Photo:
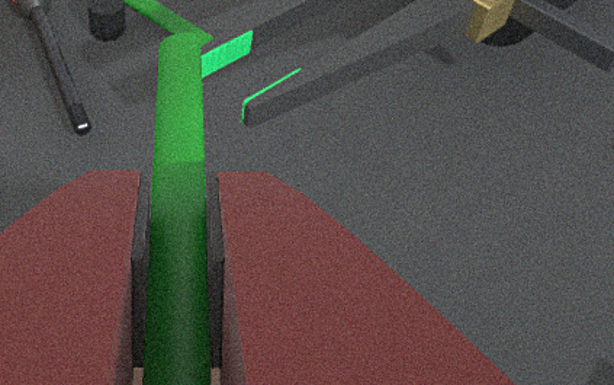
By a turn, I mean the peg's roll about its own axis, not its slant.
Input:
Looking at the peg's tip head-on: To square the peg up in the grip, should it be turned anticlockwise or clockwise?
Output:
Anticlockwise
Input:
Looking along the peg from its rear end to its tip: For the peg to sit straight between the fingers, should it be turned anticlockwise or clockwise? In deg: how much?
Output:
Clockwise, 17 deg
